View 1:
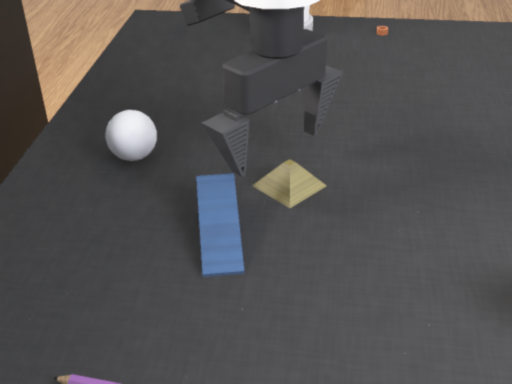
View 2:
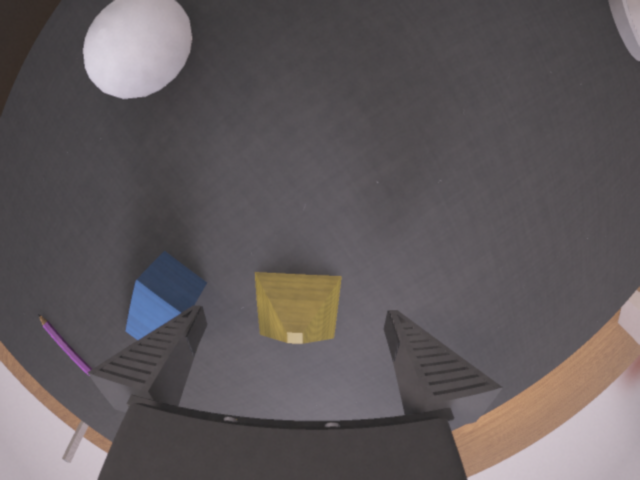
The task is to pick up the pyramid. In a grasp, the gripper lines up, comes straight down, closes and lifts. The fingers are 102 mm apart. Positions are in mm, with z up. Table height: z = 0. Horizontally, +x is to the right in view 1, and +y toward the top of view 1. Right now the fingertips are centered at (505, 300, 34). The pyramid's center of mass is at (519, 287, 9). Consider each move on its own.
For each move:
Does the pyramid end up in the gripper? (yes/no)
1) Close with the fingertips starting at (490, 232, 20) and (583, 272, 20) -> no
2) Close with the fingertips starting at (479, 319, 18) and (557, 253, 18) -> no
